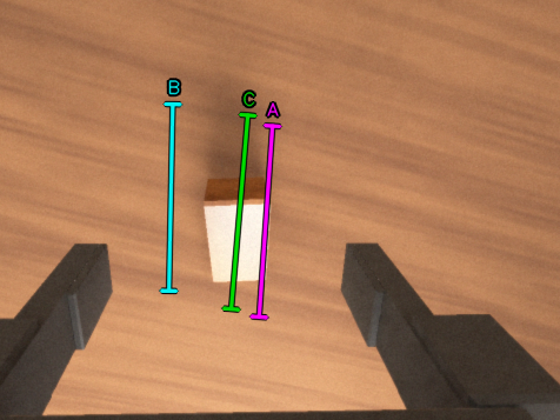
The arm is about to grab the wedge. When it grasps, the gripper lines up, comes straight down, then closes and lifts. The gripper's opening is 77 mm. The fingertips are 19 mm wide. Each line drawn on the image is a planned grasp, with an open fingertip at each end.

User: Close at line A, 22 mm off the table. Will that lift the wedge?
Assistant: No.
